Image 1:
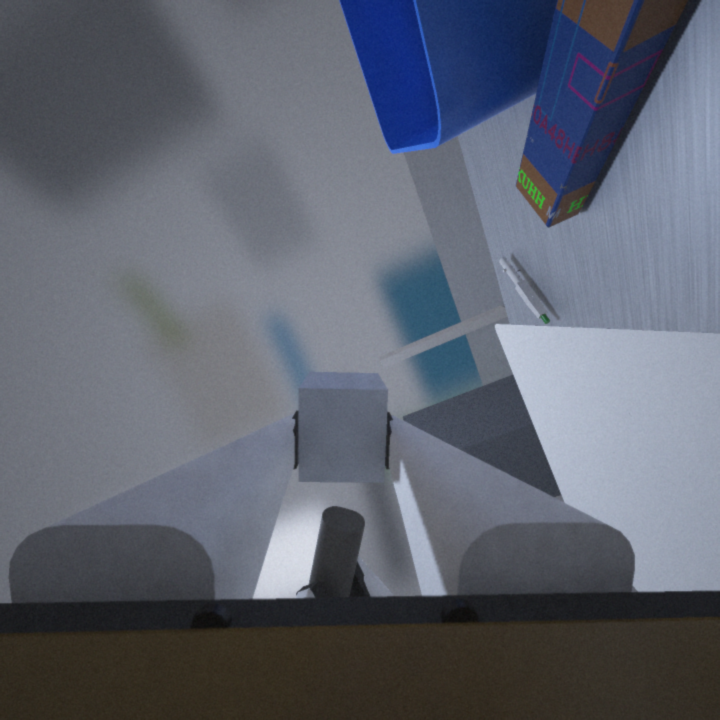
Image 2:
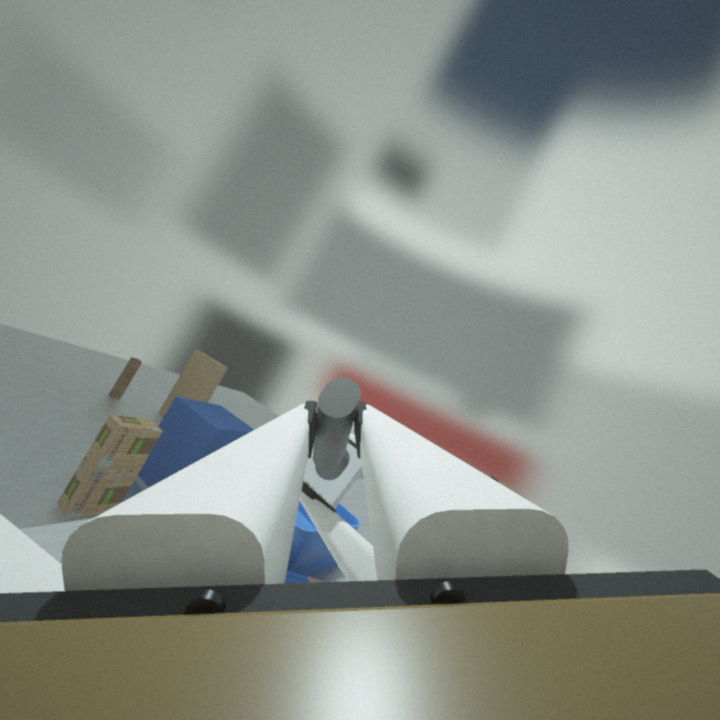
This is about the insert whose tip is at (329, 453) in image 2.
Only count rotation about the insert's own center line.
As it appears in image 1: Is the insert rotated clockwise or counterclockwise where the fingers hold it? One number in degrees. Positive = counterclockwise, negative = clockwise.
27

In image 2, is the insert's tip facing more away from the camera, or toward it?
away

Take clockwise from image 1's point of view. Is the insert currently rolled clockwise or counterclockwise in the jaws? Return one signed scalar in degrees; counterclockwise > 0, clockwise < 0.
27

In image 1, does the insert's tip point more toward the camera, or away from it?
toward
